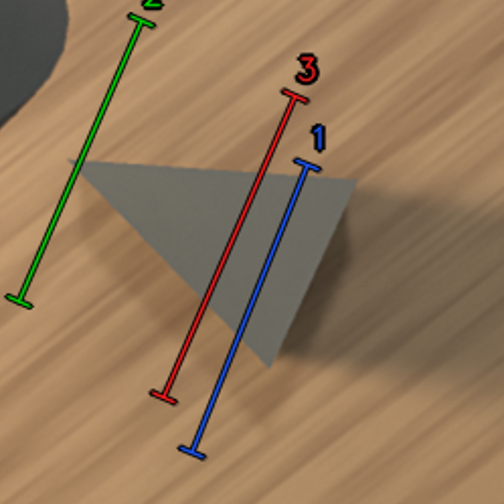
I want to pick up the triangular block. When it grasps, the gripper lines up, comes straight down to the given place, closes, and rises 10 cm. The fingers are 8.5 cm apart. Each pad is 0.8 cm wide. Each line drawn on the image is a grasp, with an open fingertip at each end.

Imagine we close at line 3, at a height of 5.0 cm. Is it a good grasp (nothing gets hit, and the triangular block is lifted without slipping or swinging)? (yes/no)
no
